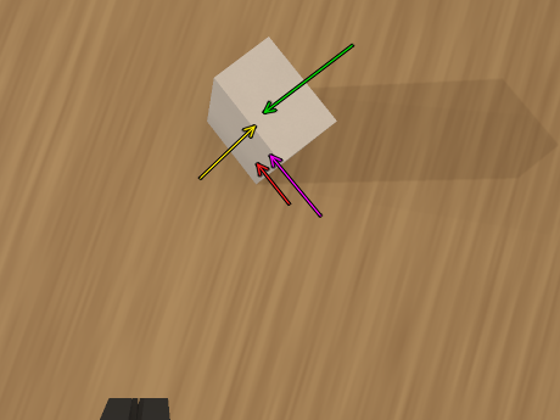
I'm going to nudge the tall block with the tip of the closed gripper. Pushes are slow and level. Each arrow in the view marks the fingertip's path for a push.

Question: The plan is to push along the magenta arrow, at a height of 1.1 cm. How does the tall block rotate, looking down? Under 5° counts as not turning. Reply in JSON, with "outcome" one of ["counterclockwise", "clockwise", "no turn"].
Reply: {"outcome": "no turn"}
